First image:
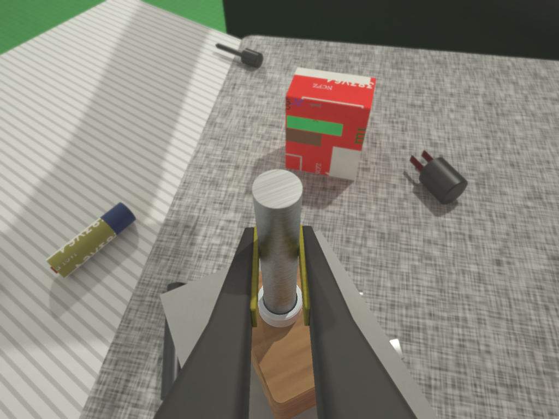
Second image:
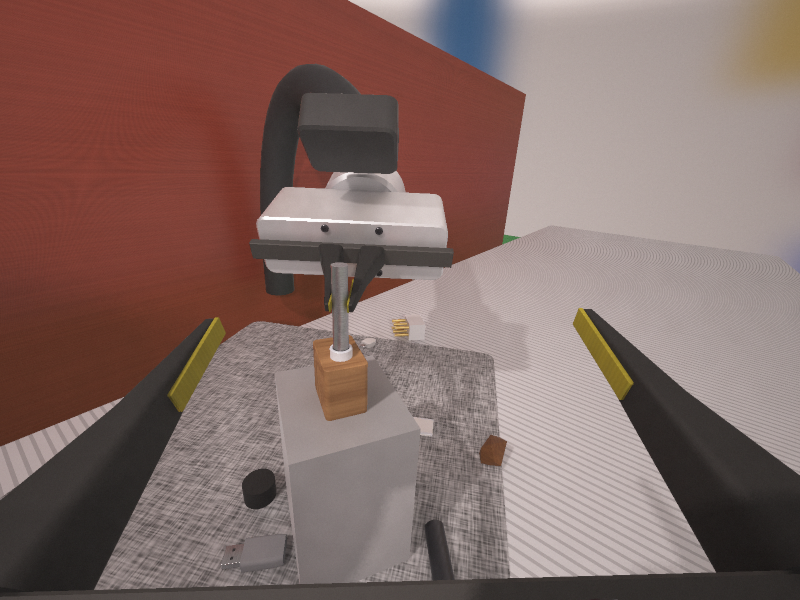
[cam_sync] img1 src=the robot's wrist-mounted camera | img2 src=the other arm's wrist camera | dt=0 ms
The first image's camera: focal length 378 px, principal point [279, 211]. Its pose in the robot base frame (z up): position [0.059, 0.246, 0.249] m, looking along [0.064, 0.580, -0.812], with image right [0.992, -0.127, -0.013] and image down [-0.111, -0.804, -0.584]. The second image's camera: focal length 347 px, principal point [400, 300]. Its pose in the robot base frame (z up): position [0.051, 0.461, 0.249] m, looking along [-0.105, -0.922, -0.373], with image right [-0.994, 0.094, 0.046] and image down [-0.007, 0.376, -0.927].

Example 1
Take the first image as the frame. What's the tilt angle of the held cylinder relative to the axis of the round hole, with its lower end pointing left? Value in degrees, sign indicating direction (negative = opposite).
0.0
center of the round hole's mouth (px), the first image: [280, 297]
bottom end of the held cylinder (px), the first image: [280, 297]
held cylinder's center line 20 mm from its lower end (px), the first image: [279, 263]
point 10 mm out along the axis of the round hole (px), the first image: [279, 282]
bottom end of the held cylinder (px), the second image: [341, 346]
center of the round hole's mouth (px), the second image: [341, 347]
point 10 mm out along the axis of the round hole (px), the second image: [340, 331]
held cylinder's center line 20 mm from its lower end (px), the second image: [340, 314]
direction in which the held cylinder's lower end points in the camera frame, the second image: [-0.05, 0.93, 0.37]
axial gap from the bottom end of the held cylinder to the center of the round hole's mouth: 0.2 mm
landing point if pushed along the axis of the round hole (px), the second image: [341, 347]
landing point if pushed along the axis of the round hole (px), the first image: [280, 298]
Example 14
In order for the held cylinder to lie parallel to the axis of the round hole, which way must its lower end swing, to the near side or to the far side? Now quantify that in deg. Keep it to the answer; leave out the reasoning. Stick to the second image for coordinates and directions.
0.1° to the far side
